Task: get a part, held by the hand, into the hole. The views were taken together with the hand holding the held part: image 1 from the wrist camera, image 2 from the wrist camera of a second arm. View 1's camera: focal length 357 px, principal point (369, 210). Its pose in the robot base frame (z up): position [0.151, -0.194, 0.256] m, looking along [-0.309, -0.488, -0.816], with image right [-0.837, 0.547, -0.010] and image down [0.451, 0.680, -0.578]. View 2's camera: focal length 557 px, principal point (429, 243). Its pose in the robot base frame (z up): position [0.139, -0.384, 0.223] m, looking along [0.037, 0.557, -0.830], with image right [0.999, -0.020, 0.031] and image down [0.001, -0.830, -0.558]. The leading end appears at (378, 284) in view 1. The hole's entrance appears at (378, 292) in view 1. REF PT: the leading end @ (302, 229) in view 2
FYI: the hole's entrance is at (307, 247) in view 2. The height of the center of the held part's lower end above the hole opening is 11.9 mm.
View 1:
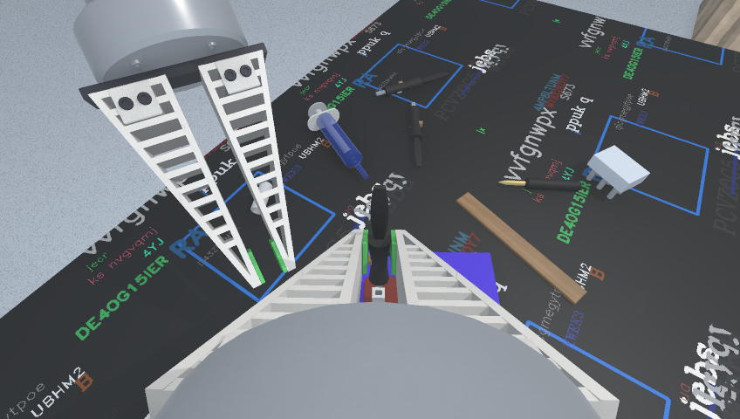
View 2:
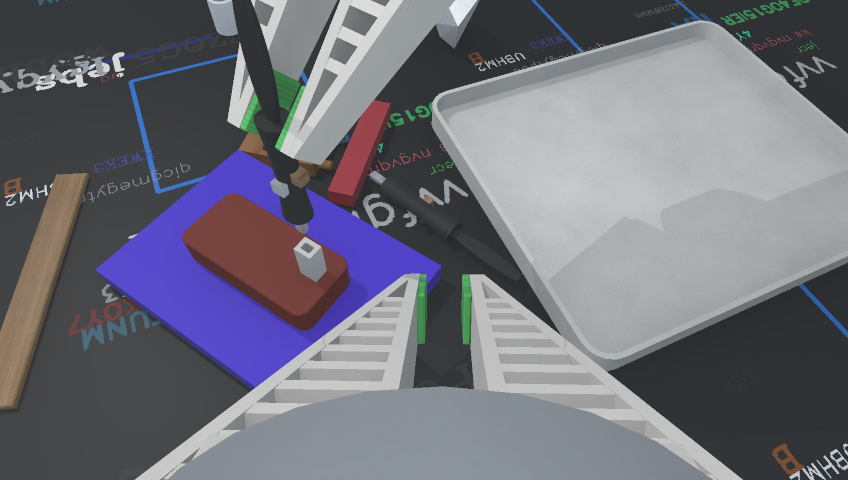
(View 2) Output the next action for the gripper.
It's lined up and straight, so push it straight in.
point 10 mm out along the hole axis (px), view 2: (303, 232)
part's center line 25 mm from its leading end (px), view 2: (290, 185)
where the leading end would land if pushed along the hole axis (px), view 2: (307, 247)
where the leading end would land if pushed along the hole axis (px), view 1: (378, 292)
